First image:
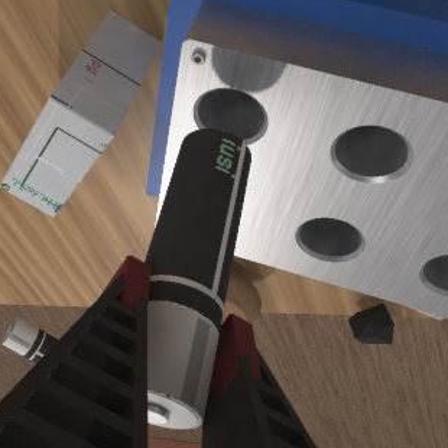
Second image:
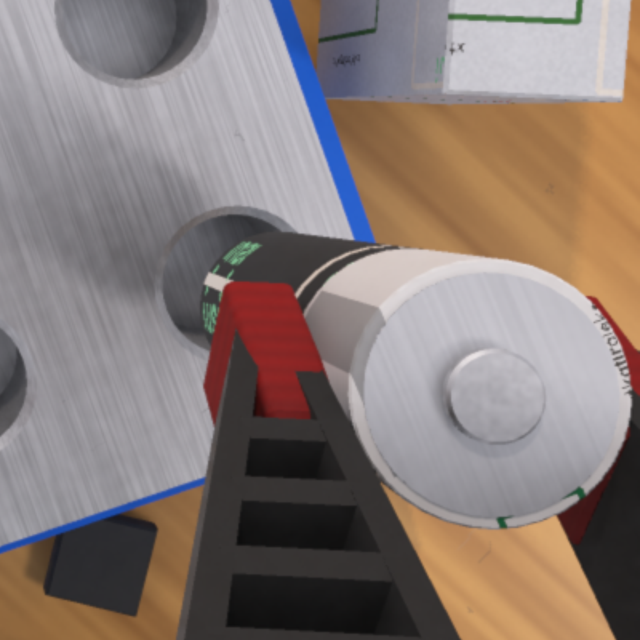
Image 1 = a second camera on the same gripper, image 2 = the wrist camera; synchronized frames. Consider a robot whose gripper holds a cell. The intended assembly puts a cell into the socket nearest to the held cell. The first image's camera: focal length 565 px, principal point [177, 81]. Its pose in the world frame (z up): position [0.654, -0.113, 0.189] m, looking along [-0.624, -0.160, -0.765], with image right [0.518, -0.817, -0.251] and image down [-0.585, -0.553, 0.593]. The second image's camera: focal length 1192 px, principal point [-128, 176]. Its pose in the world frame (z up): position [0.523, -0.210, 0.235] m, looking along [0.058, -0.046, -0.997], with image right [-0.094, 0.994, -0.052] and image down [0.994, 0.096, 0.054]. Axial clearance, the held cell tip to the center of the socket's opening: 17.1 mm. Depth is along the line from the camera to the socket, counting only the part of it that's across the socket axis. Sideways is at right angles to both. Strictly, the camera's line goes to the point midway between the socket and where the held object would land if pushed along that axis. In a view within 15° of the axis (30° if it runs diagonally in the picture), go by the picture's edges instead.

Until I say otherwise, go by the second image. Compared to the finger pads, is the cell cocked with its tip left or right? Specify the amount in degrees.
right, 4°
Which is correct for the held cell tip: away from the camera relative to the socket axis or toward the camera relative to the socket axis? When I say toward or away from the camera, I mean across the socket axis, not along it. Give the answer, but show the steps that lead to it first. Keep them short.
The second image: tip at [278, 308], socket at [236, 286]
The first image: tip at [216, 152], socket at [229, 118]
Let g be the gap along the axis, d the offset away from the second image's camera, and s the offset downward in the second image
s ≈ -0.2 mm
In the second image it looks 6.2 mm out along the axis: 0.28 g + 0.96 d = 6.2
In the first image it looks 10.7 mm out along the axis: 0.67 g - 0.56 d - 0.5 s = 10.7
Solving: g = 17.1 mm, d = 1.5 mm
So: away
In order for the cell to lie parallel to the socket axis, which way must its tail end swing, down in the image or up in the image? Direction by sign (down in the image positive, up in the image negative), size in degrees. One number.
2
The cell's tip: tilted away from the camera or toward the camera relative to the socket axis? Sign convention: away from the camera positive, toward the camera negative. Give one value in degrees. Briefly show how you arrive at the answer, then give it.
If it were straight, the cell would be seen about 18° from end-on
It's seen about 14° from end-on
Its tail end leans 18 - 14 = 4° toward the camera, so its tip points away from the camera
So: 4
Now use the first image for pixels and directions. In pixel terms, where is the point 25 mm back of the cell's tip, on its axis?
[198, 224]
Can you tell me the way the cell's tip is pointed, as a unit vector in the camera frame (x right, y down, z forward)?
[0.23, -0.66, 0.71]
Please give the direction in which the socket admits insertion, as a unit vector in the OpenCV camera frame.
[0.25, -0.59, 0.77]
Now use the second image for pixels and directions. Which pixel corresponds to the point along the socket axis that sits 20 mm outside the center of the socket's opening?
[274, 308]
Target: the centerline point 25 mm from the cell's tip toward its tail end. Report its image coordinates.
[329, 329]
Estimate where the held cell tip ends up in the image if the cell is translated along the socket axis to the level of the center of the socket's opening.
[245, 289]
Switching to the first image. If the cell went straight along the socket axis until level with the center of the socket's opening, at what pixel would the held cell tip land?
[226, 115]
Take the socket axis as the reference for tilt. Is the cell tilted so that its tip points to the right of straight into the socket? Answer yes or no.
no
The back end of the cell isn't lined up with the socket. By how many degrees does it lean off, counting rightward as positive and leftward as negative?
+2°
